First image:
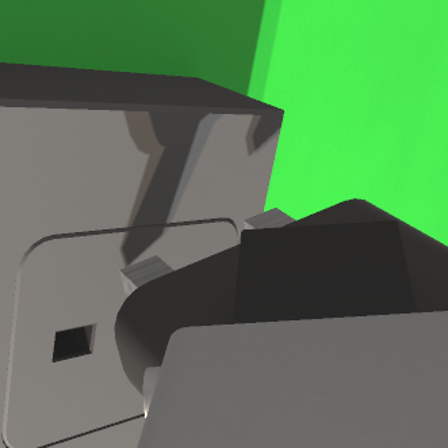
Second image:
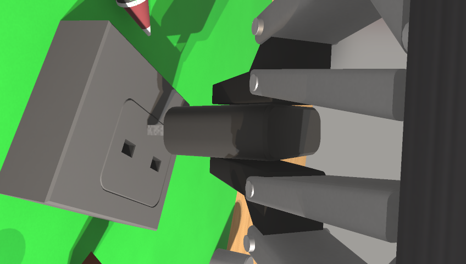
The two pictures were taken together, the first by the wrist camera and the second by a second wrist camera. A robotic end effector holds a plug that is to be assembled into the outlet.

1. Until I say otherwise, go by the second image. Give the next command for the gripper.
Swing the plug's rear end 3° down in the image and 14° away from the camera, pivoting on its tip. Twist it 22° clockwise, as seen from its rear end. Shift the plug 12.7 mm down in the image and 11.5 mm toward the camera. Then guide it straight in.
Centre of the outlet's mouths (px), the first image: (130, 330)
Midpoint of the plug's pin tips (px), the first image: (201, 247)
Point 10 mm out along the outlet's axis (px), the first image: (172, 356)
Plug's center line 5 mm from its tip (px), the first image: (217, 259)
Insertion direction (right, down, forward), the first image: [-0.76, -0.42, 0.50]
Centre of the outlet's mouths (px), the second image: (143, 156)
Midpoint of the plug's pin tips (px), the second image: (171, 129)
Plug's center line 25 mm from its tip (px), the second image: (217, 130)
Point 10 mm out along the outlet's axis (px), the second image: (164, 159)
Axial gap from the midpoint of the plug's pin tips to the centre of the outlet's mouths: 4.7 mm
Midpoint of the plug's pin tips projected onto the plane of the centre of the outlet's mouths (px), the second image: (161, 128)
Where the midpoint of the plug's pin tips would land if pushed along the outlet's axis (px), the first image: (181, 236)
